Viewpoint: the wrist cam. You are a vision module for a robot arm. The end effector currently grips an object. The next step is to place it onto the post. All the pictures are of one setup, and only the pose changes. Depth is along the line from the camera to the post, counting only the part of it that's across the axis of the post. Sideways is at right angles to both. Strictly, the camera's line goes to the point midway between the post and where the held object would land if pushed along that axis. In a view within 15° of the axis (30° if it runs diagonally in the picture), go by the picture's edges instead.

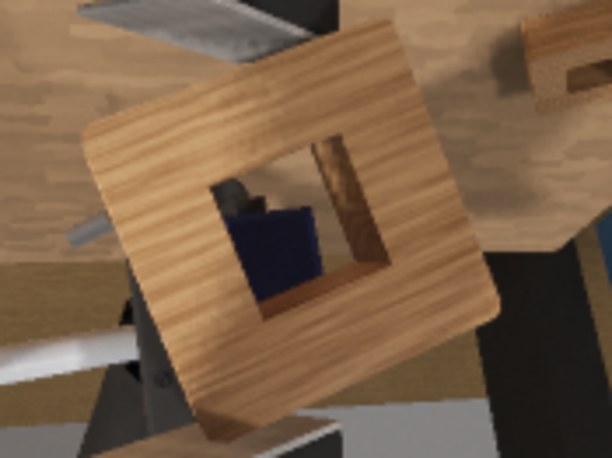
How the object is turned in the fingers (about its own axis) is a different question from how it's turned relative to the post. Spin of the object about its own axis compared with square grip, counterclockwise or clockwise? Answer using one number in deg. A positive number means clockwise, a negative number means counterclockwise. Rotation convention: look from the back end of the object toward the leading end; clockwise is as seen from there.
-22

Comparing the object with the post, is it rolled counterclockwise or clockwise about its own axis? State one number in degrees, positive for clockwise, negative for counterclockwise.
-16

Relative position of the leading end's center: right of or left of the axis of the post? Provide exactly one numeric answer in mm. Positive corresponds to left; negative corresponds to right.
1.5

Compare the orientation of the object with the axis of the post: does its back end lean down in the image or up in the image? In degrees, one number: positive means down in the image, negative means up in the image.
15

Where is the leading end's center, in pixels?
(276, 227)

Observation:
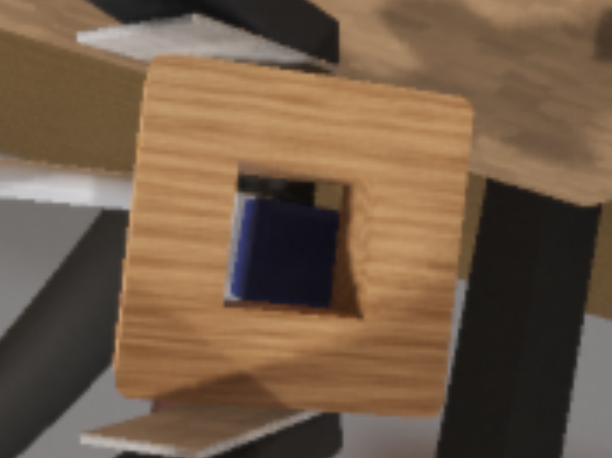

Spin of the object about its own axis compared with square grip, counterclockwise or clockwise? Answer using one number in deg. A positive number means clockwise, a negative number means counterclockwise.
7

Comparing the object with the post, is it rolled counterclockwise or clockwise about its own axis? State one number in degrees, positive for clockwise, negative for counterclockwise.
-3

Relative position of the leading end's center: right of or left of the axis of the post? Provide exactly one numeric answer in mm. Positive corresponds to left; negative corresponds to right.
5.9

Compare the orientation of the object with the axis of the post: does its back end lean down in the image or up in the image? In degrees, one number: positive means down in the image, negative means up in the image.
-1

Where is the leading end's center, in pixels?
(276, 240)

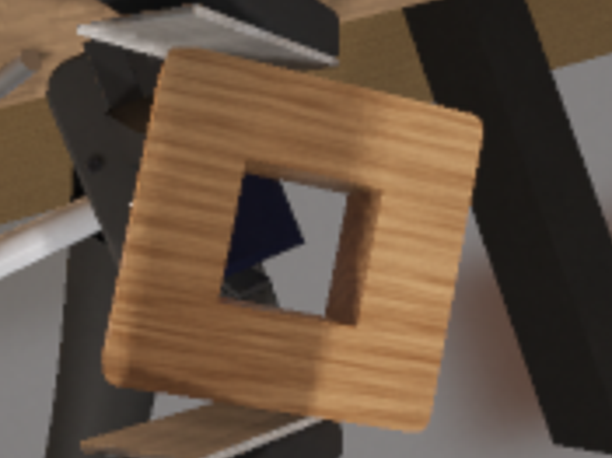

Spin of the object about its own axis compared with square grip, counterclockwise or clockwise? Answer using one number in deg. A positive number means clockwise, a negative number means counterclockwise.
12

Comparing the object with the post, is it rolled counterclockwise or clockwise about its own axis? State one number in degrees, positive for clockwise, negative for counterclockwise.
34

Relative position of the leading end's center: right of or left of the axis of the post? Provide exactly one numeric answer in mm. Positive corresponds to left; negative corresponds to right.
-6.2

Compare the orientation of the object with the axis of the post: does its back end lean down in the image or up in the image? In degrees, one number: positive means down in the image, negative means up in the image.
0

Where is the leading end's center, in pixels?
(276, 243)

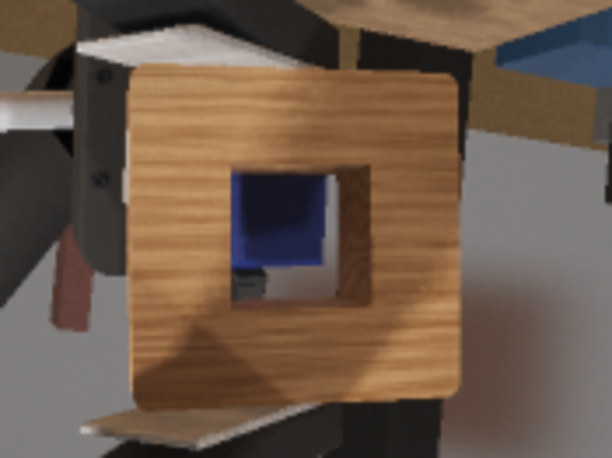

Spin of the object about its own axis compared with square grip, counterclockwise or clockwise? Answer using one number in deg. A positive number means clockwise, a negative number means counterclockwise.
0

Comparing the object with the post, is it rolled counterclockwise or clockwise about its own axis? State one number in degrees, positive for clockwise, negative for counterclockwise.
-1

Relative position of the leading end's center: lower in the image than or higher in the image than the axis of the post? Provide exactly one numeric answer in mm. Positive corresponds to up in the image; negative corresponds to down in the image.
-3.1

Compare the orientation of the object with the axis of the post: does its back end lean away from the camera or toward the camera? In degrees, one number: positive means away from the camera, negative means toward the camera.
-11

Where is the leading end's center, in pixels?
(276, 236)

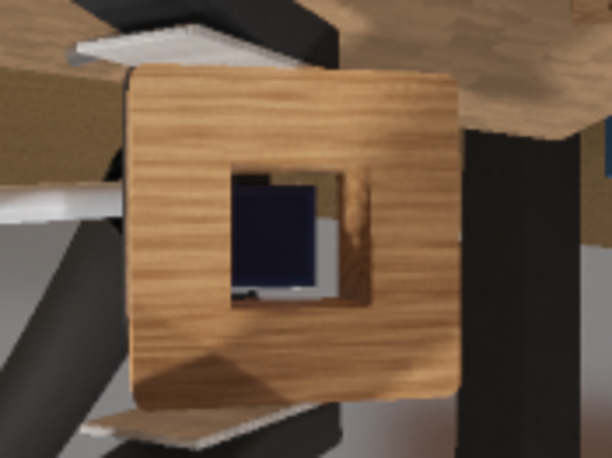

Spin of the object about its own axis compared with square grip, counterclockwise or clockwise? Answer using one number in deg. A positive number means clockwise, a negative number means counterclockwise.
0

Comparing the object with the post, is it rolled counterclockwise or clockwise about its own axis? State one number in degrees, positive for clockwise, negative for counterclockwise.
0

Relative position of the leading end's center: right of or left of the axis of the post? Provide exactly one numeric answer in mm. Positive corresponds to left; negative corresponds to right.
0.0

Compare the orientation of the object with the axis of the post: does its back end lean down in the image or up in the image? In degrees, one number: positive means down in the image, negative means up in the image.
0

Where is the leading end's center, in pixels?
(276, 236)

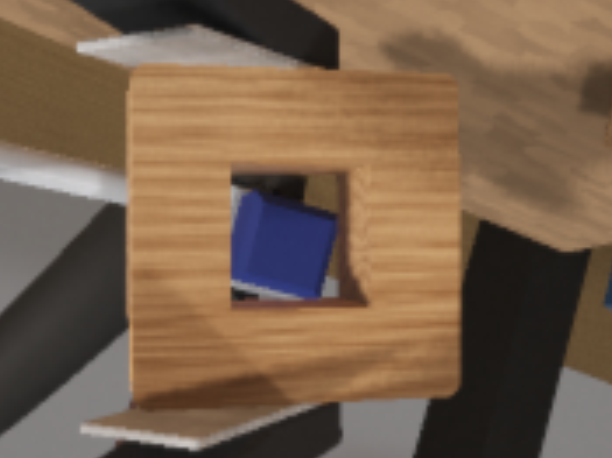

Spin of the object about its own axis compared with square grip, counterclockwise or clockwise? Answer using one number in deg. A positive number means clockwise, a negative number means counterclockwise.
0

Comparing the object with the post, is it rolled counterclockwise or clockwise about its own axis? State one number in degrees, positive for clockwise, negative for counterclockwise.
-15

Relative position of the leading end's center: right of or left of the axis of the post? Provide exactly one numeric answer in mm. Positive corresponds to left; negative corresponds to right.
7.7

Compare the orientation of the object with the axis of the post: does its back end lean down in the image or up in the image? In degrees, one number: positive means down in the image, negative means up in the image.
0

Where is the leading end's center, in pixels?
(276, 236)

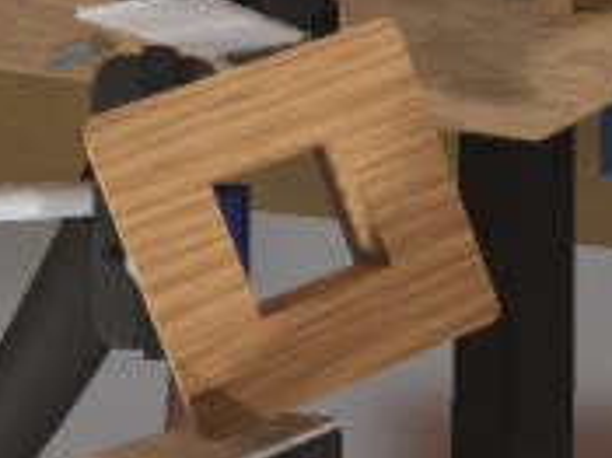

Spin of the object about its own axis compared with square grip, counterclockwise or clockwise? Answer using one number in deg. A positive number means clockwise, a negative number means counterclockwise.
-20

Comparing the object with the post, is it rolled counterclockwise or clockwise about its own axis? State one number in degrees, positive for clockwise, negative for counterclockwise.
-20

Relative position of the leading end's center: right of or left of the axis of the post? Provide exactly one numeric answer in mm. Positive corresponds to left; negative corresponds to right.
-10.2

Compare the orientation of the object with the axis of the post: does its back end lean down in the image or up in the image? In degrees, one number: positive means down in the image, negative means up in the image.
-1

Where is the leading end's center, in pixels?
(276, 228)

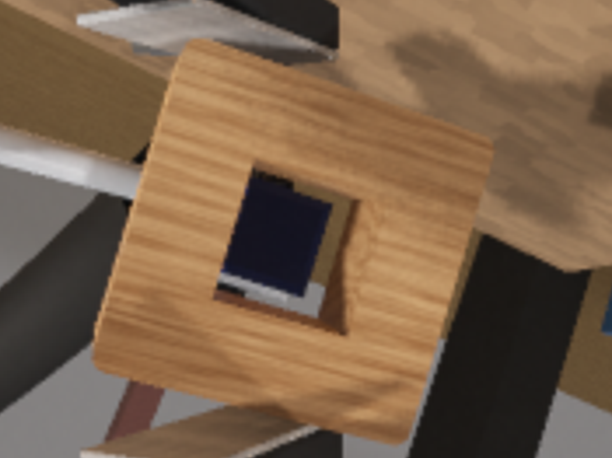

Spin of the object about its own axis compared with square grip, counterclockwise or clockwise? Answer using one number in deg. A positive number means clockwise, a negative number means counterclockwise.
17

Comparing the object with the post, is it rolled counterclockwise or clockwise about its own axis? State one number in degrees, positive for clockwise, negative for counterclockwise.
-2

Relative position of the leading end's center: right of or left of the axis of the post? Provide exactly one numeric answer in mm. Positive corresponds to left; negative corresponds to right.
1.9

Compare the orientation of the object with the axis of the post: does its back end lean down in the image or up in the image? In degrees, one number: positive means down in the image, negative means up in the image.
3

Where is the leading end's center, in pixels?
(276, 241)
